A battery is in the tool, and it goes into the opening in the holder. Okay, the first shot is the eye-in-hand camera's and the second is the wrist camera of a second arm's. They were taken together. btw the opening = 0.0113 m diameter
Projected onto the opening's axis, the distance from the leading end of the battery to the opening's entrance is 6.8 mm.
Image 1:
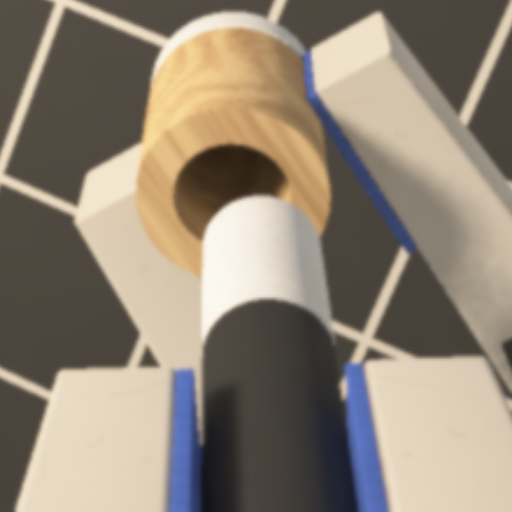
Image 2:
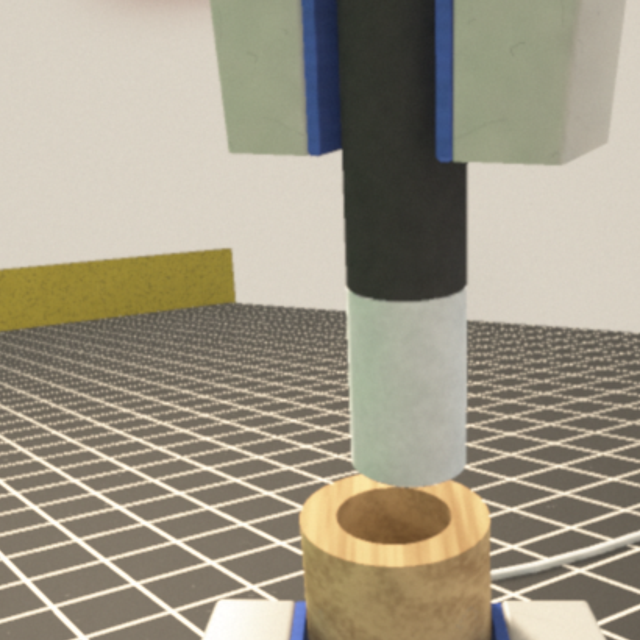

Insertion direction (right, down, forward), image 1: [0.11, -0.30, 0.95]
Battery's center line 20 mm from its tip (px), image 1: [270, 375]
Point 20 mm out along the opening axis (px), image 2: [384, 320]
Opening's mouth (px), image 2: [393, 514]
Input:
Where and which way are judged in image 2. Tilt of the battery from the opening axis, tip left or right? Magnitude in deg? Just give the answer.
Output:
1° left
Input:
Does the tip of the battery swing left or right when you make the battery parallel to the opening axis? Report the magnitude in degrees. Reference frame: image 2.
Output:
1° right
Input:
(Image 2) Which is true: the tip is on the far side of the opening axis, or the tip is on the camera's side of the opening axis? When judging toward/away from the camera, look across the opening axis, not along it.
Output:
Camera's side
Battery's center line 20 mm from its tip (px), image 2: [405, 255]
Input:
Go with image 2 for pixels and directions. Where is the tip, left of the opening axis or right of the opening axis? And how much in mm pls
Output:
1.6 mm right
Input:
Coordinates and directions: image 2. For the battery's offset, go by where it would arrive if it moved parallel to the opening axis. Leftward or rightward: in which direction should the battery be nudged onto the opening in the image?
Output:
Leftward
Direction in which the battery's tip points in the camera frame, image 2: [0.06, 0.95, 0.29]
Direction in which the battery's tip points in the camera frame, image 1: [0.09, -0.30, 0.95]
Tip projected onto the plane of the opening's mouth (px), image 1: [260, 211]
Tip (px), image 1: [261, 246]
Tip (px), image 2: [408, 463]
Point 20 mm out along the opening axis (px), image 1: [229, 311]
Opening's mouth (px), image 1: [231, 197]
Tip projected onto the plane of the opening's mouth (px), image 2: [410, 528]
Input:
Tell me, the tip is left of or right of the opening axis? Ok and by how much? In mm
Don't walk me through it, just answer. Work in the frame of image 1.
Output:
2.7 mm right
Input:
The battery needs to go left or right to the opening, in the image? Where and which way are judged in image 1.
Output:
Left
